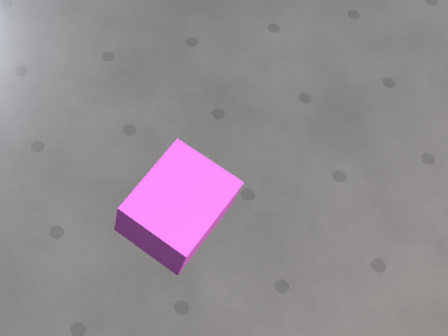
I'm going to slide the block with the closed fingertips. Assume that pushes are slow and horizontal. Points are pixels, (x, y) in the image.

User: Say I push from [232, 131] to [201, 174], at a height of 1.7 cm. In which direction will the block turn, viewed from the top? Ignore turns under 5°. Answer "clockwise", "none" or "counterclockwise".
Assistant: none

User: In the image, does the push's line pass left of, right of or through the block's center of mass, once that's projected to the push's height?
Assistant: Through it

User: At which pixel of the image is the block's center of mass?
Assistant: [177, 206]

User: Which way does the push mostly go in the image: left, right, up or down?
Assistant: down
